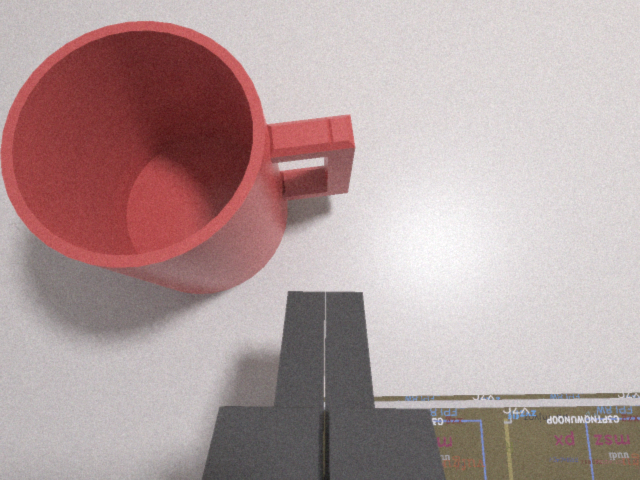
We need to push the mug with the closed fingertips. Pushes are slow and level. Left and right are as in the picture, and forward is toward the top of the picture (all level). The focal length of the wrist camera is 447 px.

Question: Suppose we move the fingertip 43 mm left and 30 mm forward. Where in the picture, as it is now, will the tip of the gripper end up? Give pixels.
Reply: (191, 213)

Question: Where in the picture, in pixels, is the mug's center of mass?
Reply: (197, 186)

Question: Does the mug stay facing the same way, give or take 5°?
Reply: No
